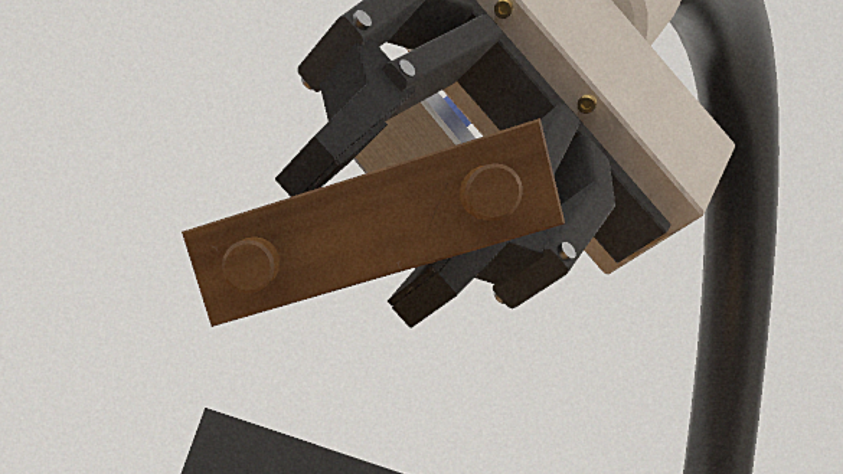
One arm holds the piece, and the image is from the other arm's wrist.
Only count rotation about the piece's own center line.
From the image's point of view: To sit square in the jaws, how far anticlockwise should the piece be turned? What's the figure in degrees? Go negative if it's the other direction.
26
